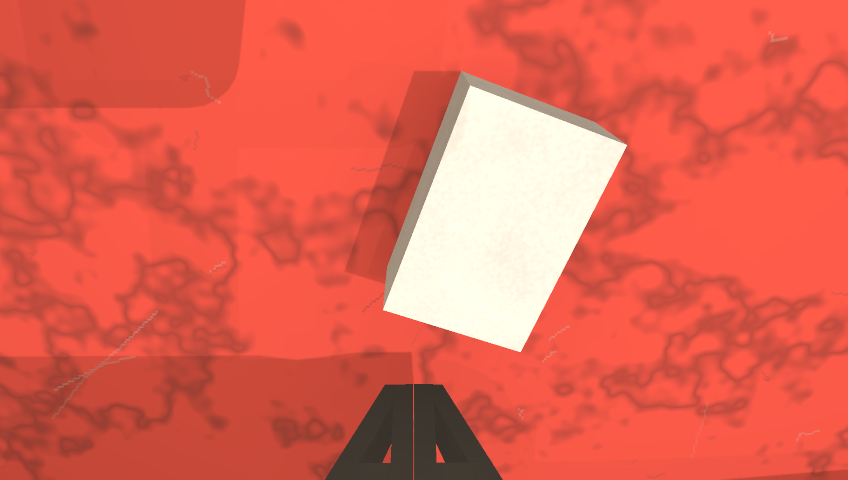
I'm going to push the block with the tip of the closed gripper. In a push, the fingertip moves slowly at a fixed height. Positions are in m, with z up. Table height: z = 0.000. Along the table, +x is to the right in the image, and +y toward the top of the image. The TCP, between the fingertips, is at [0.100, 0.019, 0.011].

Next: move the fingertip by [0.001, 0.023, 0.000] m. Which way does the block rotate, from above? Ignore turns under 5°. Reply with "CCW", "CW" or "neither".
CW
